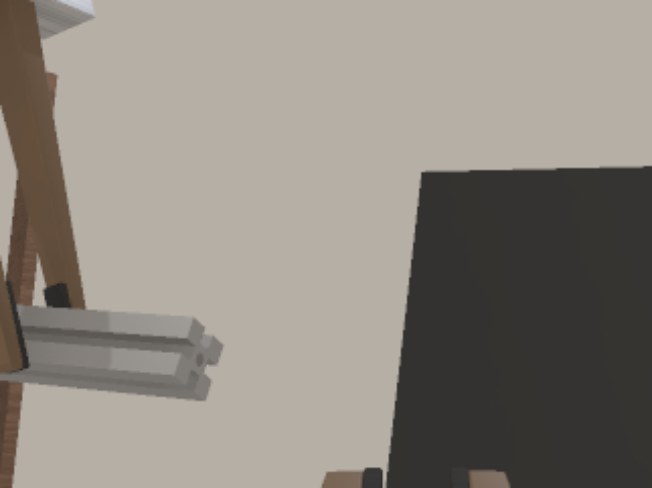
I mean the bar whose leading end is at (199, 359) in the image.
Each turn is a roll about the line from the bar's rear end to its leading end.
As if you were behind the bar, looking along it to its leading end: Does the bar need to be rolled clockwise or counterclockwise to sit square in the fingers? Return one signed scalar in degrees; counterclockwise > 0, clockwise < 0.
-27.0

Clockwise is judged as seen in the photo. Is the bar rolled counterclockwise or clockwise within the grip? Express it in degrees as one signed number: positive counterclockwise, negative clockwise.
-27.0

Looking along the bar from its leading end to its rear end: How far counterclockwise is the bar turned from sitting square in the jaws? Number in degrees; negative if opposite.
-27.0

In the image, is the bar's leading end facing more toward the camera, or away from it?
toward

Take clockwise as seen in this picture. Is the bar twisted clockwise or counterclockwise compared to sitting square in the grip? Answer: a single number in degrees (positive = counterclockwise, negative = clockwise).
-27.0
